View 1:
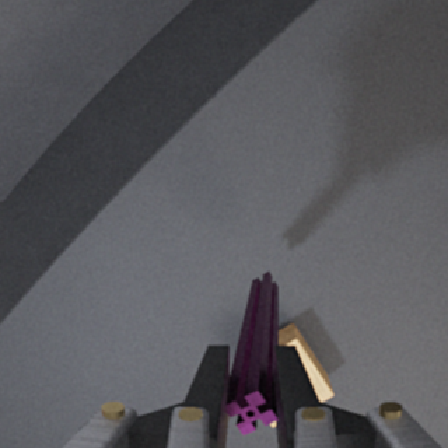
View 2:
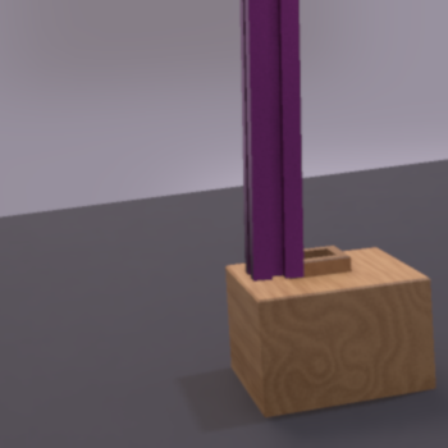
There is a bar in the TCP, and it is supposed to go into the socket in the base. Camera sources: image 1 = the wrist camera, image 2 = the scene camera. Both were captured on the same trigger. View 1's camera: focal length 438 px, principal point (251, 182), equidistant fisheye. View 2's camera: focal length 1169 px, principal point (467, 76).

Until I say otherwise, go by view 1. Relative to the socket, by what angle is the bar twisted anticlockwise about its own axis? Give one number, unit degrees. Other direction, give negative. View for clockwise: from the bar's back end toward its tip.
-1

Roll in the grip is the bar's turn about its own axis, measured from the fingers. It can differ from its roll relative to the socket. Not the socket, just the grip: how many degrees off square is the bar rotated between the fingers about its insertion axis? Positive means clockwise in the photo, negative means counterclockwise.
-31°

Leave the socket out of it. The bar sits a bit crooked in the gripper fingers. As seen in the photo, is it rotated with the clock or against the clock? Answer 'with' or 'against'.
against

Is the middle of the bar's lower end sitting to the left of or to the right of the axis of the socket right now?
left

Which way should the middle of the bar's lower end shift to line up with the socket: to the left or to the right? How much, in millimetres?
7.9 mm right

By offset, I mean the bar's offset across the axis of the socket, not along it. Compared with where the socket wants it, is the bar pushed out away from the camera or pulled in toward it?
Pulled in
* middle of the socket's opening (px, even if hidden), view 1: (290, 391)
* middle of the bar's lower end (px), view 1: (265, 283)
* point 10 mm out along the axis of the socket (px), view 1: (291, 399)
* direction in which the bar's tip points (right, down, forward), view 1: [0.06, -0.03, 1.00]
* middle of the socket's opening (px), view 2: (312, 254)
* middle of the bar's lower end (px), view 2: (274, 274)
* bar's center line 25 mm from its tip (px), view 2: (271, 150)
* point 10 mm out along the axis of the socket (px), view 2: (310, 216)
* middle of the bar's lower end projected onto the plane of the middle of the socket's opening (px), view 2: (277, 324)
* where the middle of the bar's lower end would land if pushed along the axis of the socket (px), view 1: (265, 279)

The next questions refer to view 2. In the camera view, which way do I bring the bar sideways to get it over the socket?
To the right

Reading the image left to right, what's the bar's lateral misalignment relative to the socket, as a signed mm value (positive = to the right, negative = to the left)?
-8.8 mm
